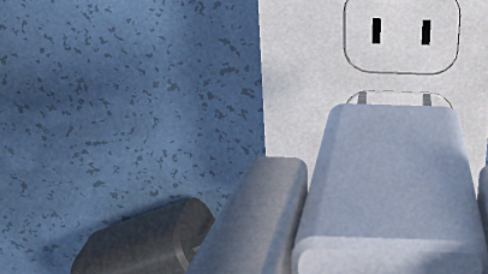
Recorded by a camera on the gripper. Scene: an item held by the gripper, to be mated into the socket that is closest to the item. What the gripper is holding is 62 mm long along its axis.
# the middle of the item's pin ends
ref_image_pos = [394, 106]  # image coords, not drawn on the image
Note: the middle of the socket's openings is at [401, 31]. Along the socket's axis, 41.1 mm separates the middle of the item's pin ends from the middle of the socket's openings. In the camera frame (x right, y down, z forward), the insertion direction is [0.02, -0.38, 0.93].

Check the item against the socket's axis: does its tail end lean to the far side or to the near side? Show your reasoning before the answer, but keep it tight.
If it were straight, the item would be seen about 27° from end-on
It's seen about 21° from end-on
Its tail end leans 27 - 21 = 6° to the near side, so its leading end points to the far side
Answer: near side
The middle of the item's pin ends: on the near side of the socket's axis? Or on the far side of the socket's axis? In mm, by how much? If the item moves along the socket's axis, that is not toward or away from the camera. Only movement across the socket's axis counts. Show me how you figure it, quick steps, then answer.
Leading end at [394, 106], socket at [401, 31]
Gap along the axis ≈ 41.1 mm
Pushed straight in, it lands at [397, 32]
Its miss has a component of 0.4 px to the far side
Scale that way ≈ 3.65 px/mm
Offset = 0.4 / 3.65 = 0.1 mm
Answer: 0.1 mm to the far side
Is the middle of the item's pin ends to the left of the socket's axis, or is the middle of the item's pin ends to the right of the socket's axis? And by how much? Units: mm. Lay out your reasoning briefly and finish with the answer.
Leading end at [394, 106], socket at [401, 31]
Gap along the axis ≈ 41.1 mm
Pushed straight in, it lands at [397, 32]
Its miss has a component of 4.2 px left
Scale that way ≈ 3.92 px/mm
Offset = 4.2 / 3.92 = 1.1 mm
Answer: 1.1 mm left
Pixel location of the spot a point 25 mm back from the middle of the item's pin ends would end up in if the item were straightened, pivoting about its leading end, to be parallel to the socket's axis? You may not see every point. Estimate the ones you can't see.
[391, 175]
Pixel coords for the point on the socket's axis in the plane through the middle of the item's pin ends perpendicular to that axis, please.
[399, 106]
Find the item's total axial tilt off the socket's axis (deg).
6
